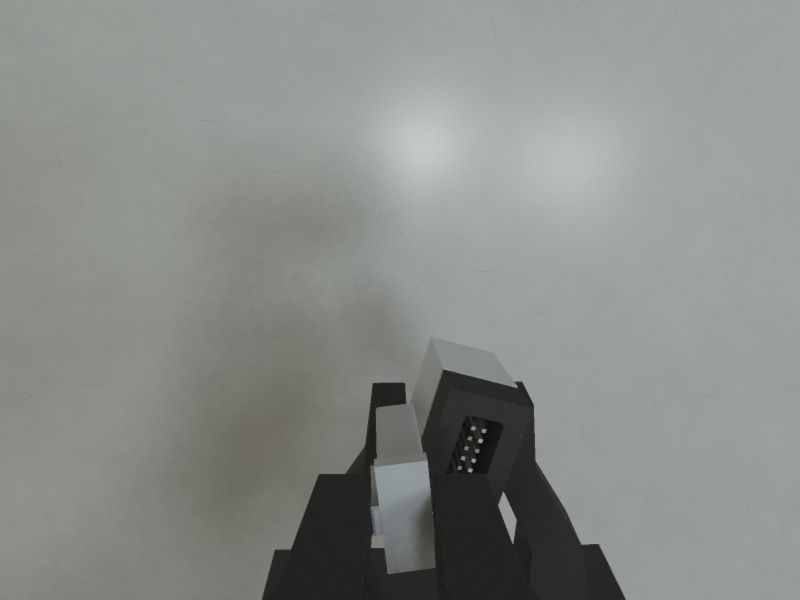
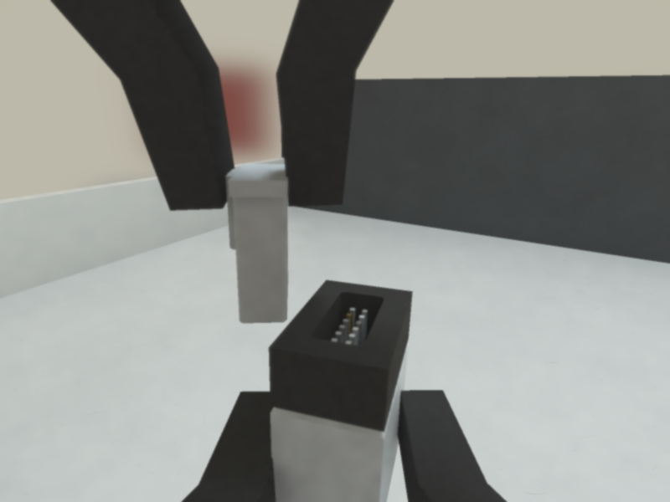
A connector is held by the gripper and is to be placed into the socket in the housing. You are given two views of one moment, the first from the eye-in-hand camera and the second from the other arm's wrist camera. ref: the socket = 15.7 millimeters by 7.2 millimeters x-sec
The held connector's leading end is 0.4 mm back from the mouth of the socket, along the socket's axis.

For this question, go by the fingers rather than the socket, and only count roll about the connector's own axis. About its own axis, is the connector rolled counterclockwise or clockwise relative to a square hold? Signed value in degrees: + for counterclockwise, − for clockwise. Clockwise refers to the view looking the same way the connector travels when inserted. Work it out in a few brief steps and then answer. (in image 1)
Across its leading end, its midline runs from [380, 446] to [417, 442]
Square in the fingers, that would run from [380, 445] to [417, 444]
So it's rolled about 6° counterclockwise
Answer: +6

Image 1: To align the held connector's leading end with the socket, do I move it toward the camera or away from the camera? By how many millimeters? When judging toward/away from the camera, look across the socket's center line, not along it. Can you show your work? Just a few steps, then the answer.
Image 1: leading end at [398, 444], socket at [471, 459]
Image 2: leading end at [266, 300], socket at [351, 315]
Let g be the gap along the axis, d the offset away from image 1's camera, and s the offset to the right in image 1
s ≈ -11.7 mm
In image 1 it looks -6.2 mm out along the axis: 0.54 g + 0.84 d + 0.1 s = -6.2
In image 2 it looks 1.7 mm out along the axis: 0.89 g - 0.43 d + 0.12 s = 1.7
Solving: g = 0.5 mm, d = -6.3 mm
Answer: 6.3 mm away

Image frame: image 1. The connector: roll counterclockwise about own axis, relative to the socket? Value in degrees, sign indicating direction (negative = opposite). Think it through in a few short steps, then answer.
Across its leading end, its midline runs from [380, 446] to [417, 442]
Matched to the socket, that would run from [380, 440] to [416, 448]
So it's rolled about 22° counterclockwise
Answer: +22
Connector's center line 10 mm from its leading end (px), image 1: [402, 477]
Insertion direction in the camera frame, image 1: [-0.06, -0.22, 0.97]
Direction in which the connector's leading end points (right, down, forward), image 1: [-0.06, -0.22, 0.97]
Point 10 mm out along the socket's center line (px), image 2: [353, 250]
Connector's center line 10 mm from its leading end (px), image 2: [264, 237]
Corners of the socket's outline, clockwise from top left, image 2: [341, 291], [385, 297], [363, 346], [309, 337]
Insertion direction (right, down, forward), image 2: [-0.02, 0.95, 0.31]
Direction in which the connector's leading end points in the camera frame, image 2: [-0.03, 0.95, 0.31]
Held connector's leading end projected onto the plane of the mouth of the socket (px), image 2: [266, 303]
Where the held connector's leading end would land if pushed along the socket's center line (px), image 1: [398, 443]
